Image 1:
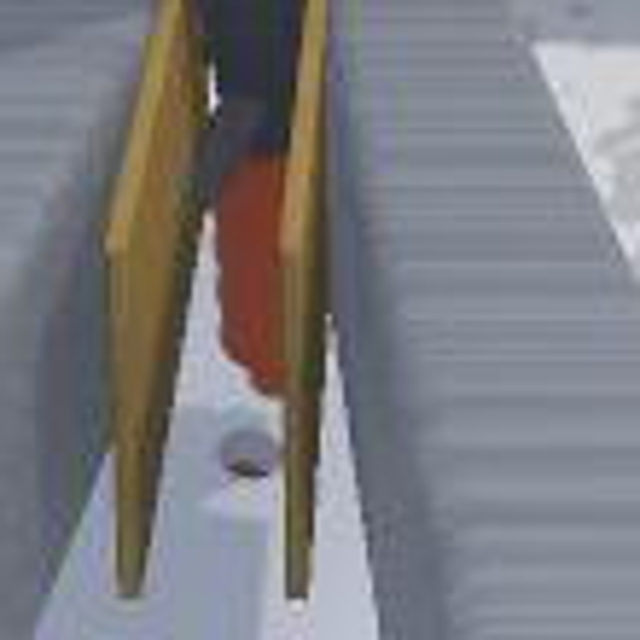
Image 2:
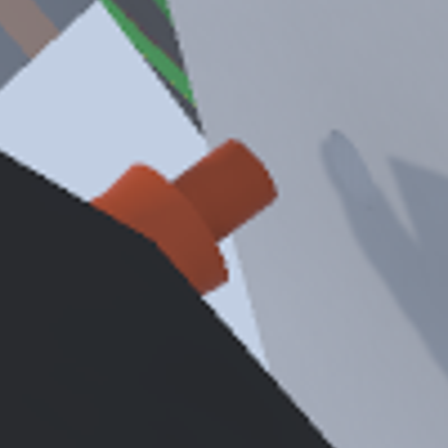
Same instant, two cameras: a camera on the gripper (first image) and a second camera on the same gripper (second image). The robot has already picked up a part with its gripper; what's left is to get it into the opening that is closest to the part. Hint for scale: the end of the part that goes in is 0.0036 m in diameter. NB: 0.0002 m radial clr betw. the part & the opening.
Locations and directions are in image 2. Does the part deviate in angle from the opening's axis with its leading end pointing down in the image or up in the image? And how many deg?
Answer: 11° up
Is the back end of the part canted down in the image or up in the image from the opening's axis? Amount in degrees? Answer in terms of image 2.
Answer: 11° down
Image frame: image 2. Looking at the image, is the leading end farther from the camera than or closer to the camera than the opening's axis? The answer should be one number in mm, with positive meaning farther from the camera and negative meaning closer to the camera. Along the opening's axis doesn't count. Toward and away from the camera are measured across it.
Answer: 2.8
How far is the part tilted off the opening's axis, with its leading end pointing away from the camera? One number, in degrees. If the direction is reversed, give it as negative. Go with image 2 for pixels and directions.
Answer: 2
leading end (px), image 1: (277, 376)
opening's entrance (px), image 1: (249, 453)
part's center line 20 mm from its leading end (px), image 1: (264, 151)
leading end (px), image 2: (252, 169)
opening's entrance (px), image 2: (352, 169)
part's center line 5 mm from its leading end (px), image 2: (169, 230)
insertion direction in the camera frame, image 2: [0.91, -0.40, 0.15]
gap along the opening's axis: 3.4 mm
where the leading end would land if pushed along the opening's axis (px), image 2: (315, 139)
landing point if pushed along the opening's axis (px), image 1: (269, 414)
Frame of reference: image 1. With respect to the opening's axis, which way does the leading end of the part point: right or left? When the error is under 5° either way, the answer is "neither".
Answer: right
